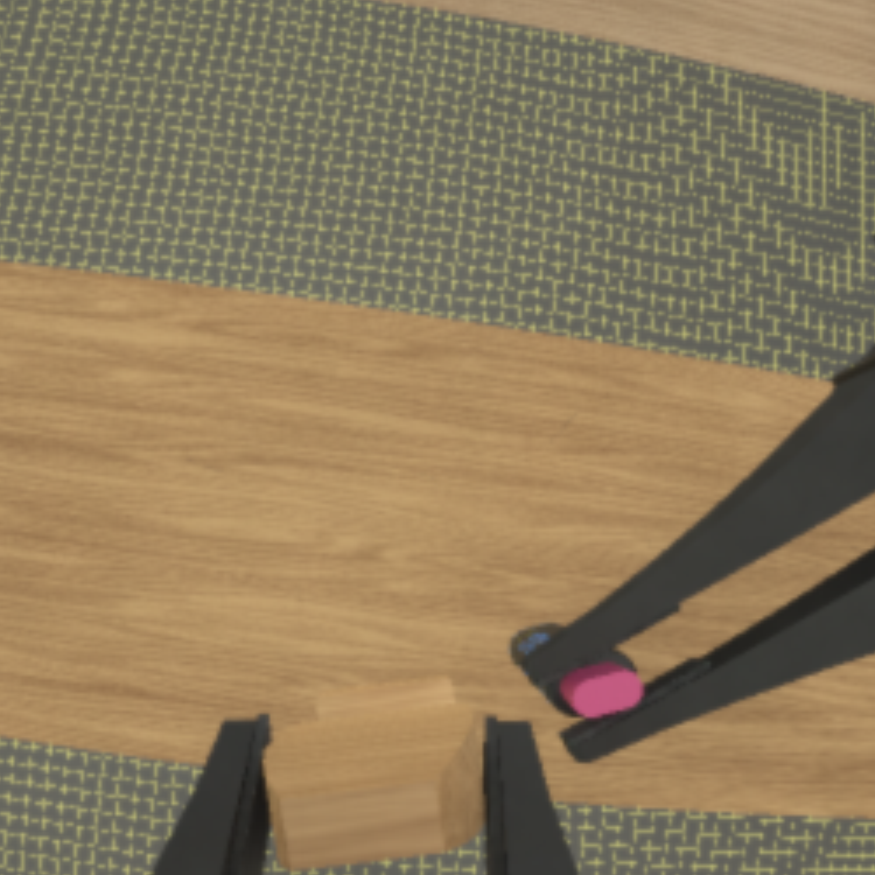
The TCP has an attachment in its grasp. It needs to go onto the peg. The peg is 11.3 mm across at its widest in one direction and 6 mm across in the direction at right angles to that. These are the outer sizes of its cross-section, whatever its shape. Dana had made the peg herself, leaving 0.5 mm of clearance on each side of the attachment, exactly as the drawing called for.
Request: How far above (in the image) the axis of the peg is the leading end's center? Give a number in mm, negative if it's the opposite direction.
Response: -4.9

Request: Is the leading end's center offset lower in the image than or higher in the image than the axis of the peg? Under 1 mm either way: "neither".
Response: lower

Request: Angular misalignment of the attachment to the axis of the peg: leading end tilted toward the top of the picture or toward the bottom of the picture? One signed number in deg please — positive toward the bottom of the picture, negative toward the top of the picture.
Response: 1

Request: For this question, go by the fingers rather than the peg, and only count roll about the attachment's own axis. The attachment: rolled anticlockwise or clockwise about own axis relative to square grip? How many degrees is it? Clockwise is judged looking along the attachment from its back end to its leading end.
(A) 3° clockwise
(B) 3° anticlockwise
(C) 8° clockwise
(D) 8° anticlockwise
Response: D

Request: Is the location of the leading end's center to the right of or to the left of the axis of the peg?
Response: left

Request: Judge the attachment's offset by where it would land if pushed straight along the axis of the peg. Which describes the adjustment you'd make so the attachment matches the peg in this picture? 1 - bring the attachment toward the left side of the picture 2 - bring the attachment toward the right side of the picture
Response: 2

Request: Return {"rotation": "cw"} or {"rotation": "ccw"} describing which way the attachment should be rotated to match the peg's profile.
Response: {"rotation": "ccw"}

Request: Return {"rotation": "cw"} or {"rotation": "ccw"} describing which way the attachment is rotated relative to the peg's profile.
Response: {"rotation": "cw"}
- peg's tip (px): [608, 694]
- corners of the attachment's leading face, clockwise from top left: [320, 691], [450, 673], [463, 767], [334, 784]
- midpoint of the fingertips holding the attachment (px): [378, 751]
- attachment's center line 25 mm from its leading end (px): [384, 753]
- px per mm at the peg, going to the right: 6.3
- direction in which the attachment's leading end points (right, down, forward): [0.01, 0.09, 1.00]
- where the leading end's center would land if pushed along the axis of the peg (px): [393, 726]
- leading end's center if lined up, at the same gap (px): [611, 696]
